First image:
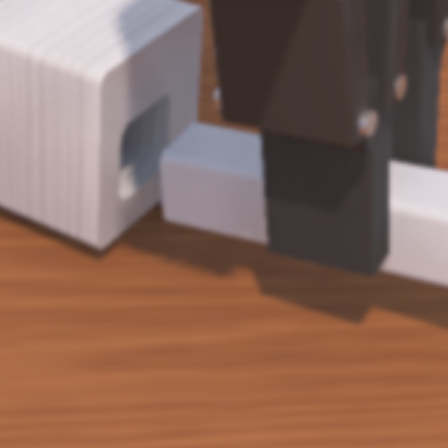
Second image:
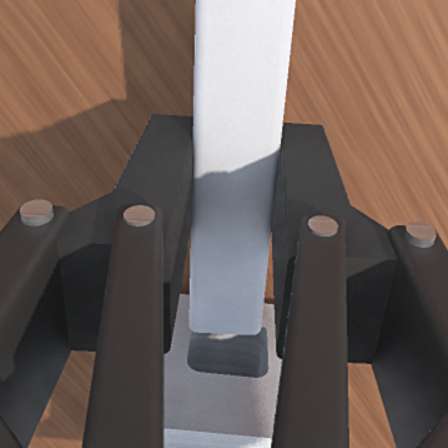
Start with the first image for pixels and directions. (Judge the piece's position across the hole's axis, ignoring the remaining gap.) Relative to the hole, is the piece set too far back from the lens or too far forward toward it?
Too far back from the lens, 4 mm.
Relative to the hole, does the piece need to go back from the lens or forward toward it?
Forward toward the lens, 4 mm.
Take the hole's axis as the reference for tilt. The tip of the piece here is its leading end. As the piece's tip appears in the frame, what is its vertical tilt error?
Tip tilted down
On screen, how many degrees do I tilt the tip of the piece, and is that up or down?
8°, up
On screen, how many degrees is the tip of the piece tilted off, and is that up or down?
8°, down
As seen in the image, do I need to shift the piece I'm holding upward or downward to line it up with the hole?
upward
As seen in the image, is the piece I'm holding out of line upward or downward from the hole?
downward
